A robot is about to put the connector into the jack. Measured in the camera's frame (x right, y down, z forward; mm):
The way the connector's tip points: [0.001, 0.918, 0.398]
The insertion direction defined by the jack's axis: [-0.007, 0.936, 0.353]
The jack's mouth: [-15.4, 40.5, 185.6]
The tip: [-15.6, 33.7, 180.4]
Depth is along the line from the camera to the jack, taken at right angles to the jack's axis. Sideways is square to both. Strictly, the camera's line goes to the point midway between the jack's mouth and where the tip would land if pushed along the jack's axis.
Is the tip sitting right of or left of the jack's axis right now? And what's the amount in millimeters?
0.4 mm left
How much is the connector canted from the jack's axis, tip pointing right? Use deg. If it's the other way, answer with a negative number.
1
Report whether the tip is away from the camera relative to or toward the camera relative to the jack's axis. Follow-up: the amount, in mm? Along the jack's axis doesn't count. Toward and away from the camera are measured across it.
2.5 mm toward
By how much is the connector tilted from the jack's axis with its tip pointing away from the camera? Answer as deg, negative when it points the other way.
3
